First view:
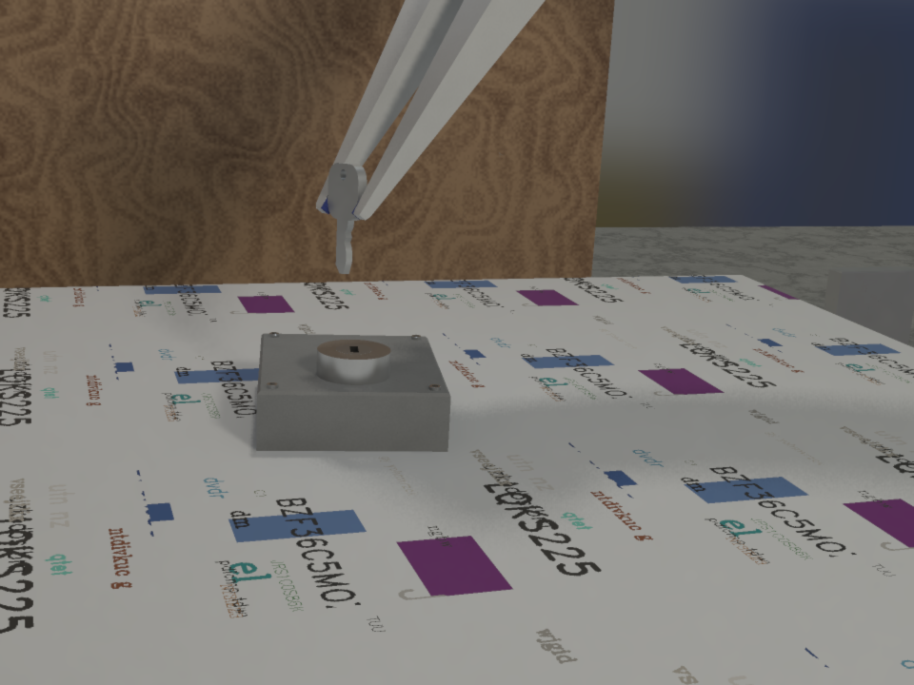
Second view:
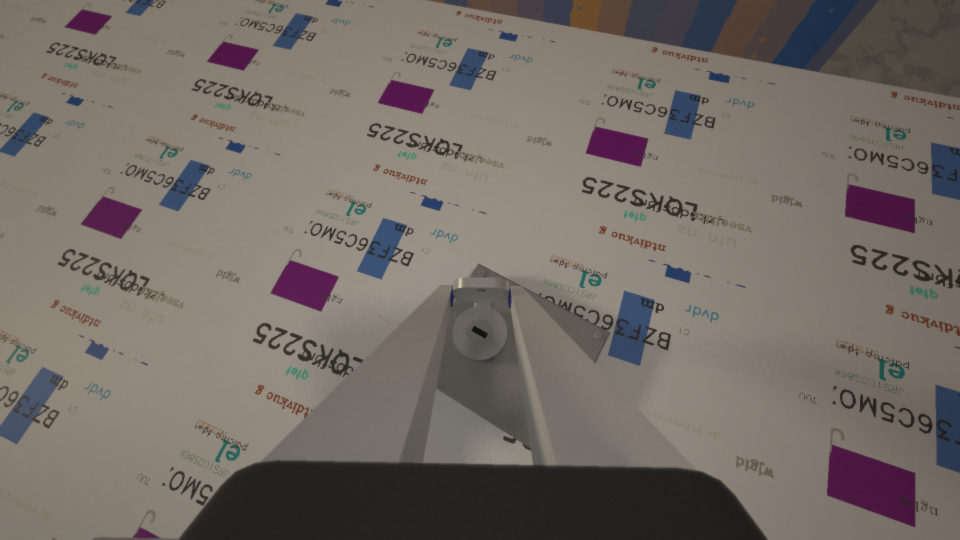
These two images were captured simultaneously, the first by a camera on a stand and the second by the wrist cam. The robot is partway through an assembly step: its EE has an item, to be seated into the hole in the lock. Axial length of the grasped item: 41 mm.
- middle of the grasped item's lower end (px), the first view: [344, 273]
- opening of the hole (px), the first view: [354, 349]
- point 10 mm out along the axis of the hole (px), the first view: [355, 324]
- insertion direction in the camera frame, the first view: [-0.05, 0.96, 0.26]
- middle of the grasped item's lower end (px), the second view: [480, 308]
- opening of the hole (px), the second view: [479, 332]
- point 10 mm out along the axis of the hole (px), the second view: [478, 327]
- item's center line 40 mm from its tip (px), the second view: [481, 283]
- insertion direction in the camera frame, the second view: [0.07, 0.37, 0.93]
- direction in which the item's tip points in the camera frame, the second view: [0.00, 0.32, 0.95]
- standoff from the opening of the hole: 30 mm
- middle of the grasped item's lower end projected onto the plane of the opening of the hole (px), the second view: [484, 324]
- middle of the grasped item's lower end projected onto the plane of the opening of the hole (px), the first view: [341, 348]

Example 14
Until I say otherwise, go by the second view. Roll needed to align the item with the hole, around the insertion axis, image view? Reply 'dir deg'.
cw 30

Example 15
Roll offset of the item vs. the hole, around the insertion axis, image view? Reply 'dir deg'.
ccw 30

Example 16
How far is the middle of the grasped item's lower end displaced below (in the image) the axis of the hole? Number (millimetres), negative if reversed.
-4

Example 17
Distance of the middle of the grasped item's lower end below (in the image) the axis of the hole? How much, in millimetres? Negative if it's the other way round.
-4

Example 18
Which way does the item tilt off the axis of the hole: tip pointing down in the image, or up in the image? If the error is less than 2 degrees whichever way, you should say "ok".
up

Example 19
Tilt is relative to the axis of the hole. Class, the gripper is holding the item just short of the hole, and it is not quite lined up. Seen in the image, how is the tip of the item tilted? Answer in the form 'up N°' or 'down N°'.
up 3°

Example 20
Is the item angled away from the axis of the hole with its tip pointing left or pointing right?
left

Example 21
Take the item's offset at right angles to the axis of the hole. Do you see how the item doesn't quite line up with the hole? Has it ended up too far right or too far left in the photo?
It's ended up too far right.

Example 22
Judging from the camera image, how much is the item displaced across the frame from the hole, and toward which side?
3 mm toward the right

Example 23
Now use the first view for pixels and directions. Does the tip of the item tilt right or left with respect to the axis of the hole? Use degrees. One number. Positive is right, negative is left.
0

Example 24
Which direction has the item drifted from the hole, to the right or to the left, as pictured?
It has drifted to the left.

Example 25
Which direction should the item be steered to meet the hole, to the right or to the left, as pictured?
It should be steered to the right.
